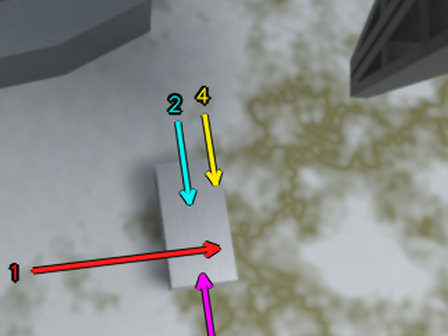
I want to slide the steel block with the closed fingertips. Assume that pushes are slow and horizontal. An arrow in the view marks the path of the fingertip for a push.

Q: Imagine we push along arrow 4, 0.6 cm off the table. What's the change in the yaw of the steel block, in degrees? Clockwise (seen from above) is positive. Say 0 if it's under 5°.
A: 15
